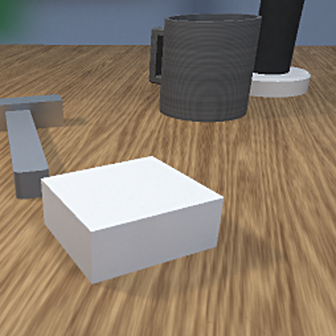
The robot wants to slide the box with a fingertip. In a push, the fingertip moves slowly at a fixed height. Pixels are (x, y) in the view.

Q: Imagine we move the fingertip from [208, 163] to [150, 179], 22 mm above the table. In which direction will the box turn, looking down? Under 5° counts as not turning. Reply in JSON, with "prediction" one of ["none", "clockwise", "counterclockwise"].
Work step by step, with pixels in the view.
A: In the view, it goes mostly left.
The center of mass is at [126, 211]. Projected to the push's height, it's at [126, 199].
The push's line passes above the center of mass.
Pushing left, above the center of mass, turns it counterclockwise.
Answer: {"prediction": "counterclockwise"}
